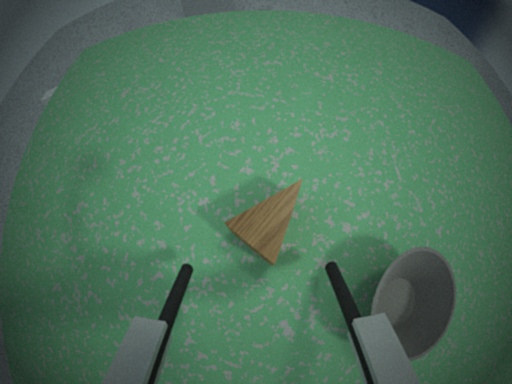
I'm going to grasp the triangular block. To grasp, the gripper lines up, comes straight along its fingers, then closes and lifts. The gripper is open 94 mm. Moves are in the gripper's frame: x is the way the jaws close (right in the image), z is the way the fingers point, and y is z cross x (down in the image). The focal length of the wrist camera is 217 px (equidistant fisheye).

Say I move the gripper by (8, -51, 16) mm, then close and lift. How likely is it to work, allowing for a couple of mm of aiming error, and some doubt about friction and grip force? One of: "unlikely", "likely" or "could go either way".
unlikely

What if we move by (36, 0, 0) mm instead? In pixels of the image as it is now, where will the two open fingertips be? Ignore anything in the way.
(242, 269) and (367, 261)

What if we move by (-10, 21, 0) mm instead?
(186, 288) and (307, 288)

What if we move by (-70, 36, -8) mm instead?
(125, 297) and (230, 310)
